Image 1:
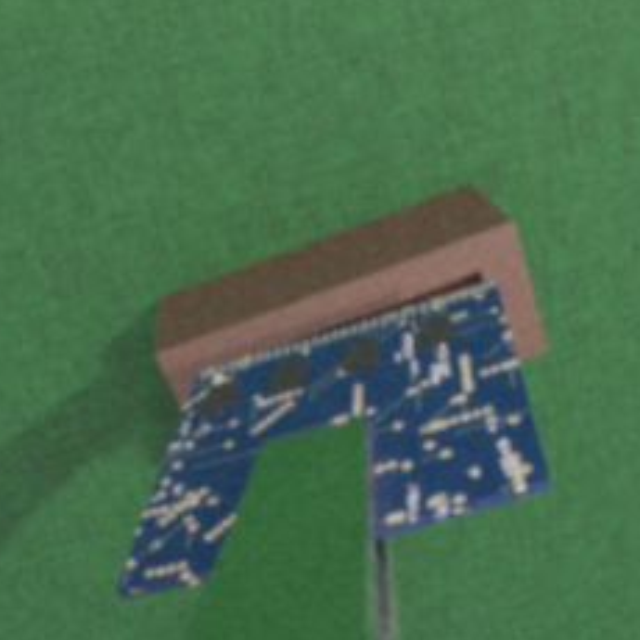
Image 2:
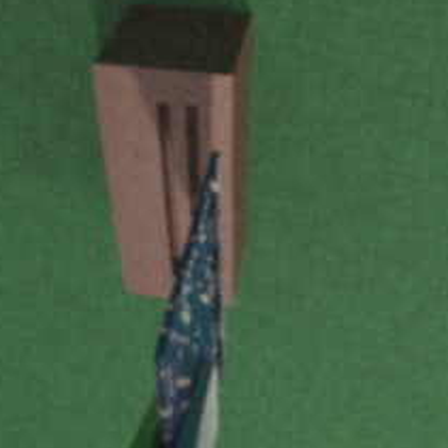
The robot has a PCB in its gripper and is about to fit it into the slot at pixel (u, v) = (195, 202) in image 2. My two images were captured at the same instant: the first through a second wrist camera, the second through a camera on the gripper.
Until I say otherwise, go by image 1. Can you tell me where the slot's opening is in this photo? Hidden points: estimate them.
[347, 327]
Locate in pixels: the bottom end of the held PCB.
[343, 331]
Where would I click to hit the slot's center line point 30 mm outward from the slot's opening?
[373, 391]
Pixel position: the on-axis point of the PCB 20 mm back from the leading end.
[338, 380]
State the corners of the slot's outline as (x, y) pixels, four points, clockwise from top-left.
[209, 371], [480, 270], [484, 282], [215, 383]
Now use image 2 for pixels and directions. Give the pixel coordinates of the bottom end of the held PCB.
[218, 263]
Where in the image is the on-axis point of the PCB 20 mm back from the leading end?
[208, 315]
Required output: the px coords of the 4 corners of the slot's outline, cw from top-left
[184, 104], [197, 106], [205, 281], [194, 280]
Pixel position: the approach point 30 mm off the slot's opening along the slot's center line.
[171, 286]
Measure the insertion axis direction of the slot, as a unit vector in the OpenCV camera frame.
[0.06, -0.63, 0.77]
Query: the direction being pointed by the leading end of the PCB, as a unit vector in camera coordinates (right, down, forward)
[0.00, -0.47, 0.88]
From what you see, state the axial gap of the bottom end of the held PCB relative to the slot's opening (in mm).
22.0
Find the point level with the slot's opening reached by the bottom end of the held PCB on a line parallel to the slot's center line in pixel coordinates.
[232, 203]
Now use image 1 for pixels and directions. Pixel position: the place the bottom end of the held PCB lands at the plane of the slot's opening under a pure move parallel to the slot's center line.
[327, 289]
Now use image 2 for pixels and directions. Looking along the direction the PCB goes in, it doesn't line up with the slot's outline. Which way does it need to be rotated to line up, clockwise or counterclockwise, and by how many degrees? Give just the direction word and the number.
clockwise 1.8
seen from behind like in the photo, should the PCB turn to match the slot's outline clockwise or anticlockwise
clockwise
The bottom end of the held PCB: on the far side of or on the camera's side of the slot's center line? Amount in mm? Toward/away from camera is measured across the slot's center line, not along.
3.4 mm to the camera's side
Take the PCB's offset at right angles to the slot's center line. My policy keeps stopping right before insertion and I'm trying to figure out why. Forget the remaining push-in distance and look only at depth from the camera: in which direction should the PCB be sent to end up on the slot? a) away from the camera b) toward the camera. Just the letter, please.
a
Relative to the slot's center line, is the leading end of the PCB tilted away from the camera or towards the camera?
away
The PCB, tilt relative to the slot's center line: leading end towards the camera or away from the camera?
away
